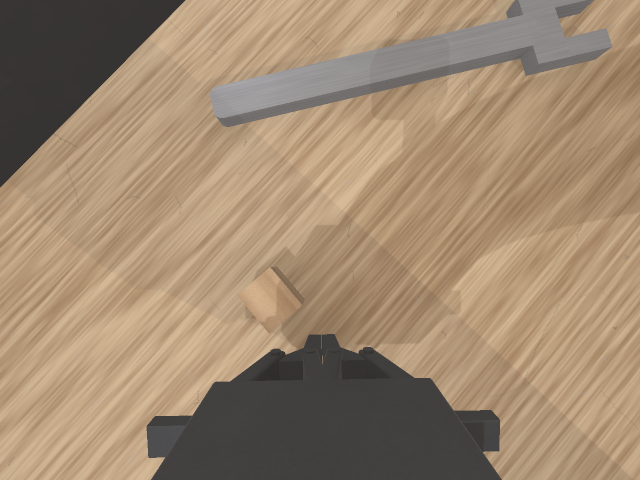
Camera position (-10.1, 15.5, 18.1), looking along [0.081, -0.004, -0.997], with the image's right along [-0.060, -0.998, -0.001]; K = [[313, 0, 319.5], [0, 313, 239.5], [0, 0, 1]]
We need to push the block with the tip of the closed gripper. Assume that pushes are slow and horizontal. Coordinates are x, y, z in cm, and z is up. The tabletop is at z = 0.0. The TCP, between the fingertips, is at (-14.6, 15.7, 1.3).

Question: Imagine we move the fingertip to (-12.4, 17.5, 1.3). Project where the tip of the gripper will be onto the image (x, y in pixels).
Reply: (285, 310)

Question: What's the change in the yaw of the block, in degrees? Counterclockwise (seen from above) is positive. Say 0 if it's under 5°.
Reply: 0

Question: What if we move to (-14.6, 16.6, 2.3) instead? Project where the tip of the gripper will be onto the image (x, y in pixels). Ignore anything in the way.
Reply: (304, 358)

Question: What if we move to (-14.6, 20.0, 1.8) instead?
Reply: (238, 359)

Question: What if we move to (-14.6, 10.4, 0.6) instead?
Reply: (418, 342)
